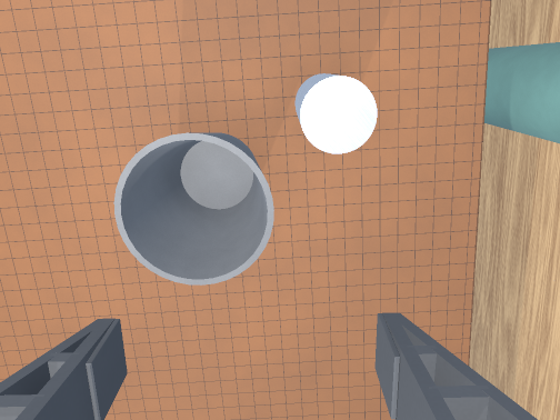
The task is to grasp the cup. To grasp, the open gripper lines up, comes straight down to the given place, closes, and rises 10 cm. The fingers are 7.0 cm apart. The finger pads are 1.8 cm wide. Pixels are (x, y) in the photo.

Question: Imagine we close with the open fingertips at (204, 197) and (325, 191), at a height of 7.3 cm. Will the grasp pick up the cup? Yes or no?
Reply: Yes
